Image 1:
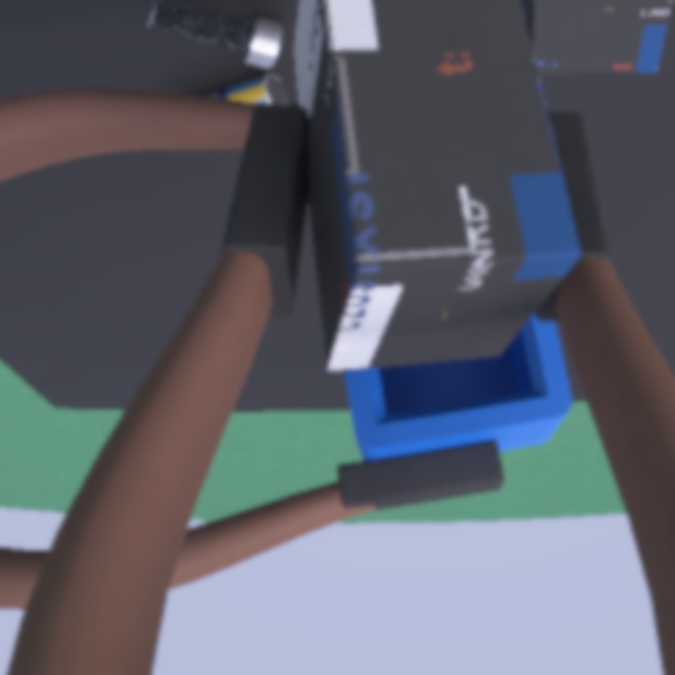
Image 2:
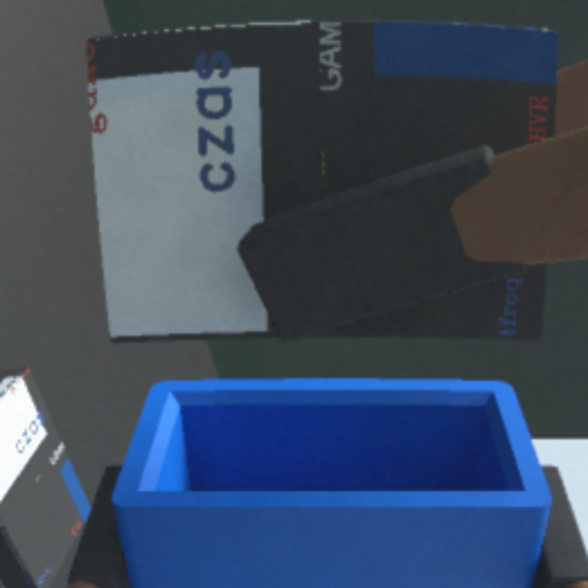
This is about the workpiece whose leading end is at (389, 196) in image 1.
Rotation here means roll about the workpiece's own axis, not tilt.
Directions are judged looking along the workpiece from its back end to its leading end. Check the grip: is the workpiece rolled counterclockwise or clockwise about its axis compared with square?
Counterclockwise

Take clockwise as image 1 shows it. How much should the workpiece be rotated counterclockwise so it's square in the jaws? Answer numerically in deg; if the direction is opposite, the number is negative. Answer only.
-9.3

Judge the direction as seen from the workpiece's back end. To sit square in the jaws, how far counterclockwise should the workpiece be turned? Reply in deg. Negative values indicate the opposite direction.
-9.3

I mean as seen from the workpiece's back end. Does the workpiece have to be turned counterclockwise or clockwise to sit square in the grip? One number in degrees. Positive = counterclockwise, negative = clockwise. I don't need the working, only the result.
-9.3
